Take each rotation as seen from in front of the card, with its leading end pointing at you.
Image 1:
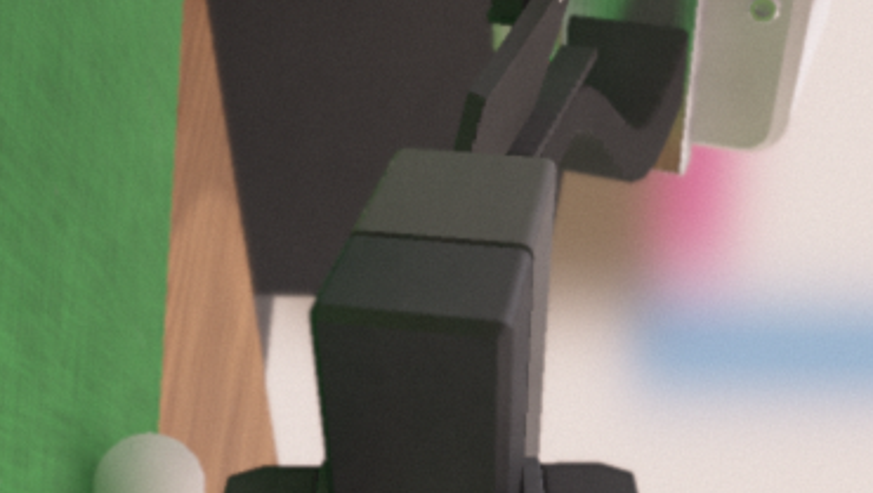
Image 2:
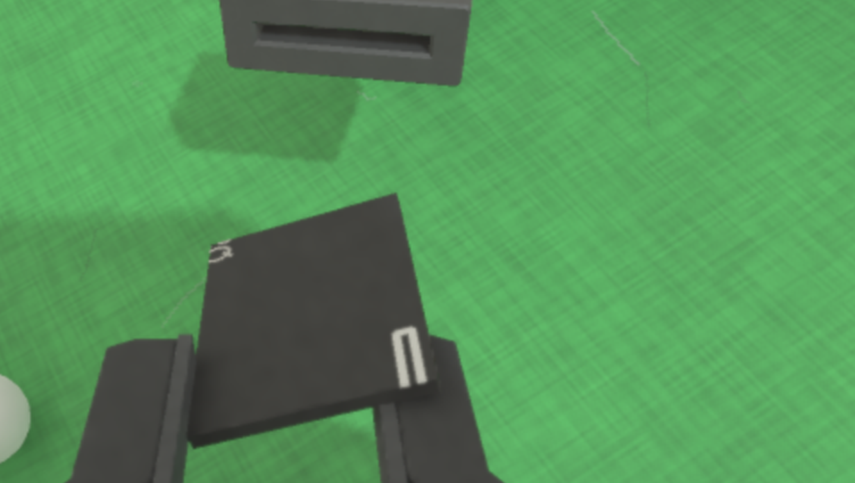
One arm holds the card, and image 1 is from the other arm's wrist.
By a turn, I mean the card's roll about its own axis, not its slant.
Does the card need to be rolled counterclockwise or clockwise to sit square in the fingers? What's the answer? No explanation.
counterclockwise
